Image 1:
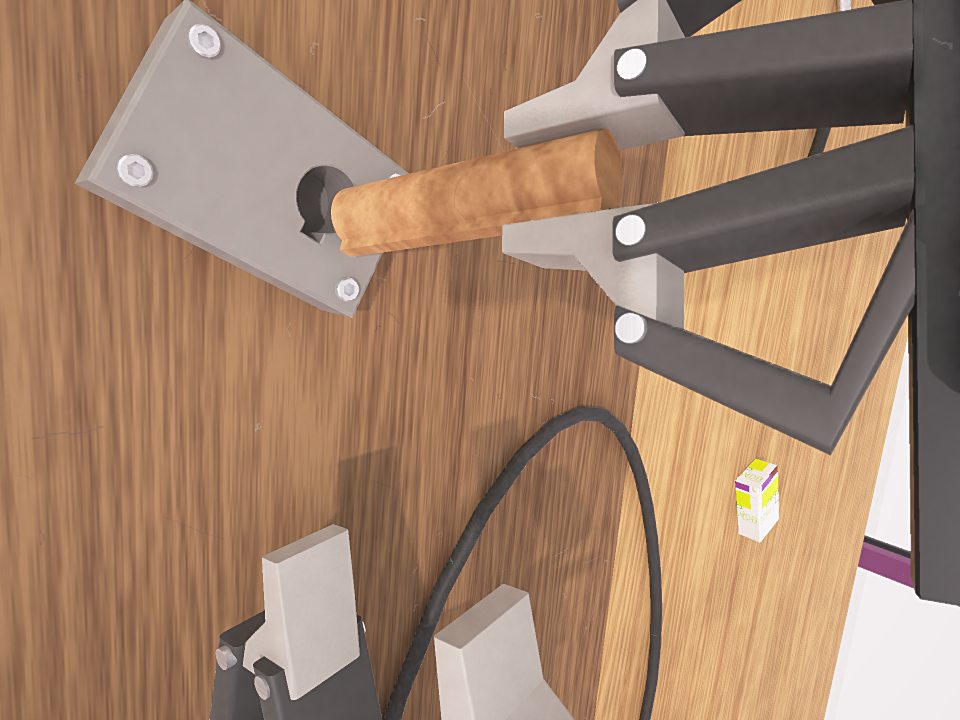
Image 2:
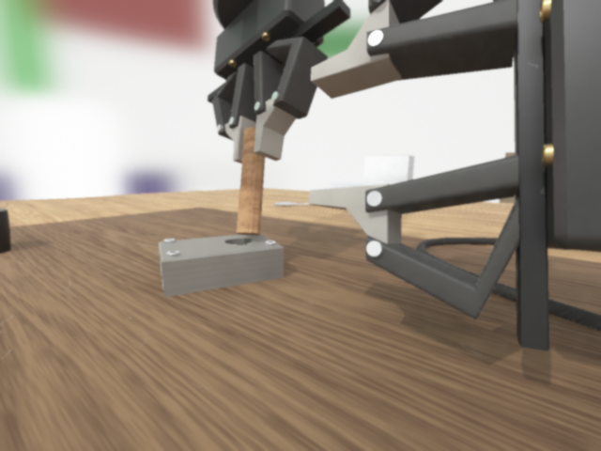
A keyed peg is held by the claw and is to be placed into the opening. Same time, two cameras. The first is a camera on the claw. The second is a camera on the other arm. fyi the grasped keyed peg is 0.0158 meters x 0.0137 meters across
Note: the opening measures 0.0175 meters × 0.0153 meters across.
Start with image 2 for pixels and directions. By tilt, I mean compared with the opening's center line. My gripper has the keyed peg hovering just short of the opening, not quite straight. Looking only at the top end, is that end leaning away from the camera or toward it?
Away from the camera.

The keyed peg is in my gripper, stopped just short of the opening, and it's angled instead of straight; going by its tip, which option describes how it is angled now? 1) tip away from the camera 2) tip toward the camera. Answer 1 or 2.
2

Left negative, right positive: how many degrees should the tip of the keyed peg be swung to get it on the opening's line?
6°

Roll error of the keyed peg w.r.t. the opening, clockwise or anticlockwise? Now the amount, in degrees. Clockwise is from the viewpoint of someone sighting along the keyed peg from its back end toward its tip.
Anticlockwise, 4°

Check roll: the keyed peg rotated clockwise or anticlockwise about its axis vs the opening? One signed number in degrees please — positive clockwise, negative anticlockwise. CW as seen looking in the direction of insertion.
-4

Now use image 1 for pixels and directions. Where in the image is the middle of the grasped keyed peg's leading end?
[353, 218]

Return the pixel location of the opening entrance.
[329, 200]

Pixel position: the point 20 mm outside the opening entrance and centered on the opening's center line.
[373, 198]

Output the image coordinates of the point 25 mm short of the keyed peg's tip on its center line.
[439, 202]

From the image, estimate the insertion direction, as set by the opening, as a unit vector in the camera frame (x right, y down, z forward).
[-0.65, -0.18, 0.74]

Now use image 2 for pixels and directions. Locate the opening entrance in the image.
[238, 240]

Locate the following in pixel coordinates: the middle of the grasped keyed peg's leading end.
[248, 234]

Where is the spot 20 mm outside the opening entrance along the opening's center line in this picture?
[237, 206]

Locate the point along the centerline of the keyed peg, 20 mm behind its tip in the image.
[250, 200]

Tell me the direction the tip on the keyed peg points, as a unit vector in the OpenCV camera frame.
[-0.05, 0.99, -0.15]

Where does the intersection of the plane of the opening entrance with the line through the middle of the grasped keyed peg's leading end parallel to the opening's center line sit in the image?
[248, 240]

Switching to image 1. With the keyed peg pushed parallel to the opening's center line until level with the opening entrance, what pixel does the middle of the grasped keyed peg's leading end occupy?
[345, 218]

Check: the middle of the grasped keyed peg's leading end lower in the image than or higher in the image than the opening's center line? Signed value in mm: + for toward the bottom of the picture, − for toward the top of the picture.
+4.2

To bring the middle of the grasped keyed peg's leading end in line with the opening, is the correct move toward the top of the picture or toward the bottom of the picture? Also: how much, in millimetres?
Up, 4.2 mm

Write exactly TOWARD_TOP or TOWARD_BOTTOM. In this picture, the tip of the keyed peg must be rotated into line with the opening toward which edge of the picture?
TOWARD_TOP

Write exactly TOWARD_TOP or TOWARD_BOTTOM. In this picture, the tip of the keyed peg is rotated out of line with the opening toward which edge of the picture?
TOWARD_BOTTOM
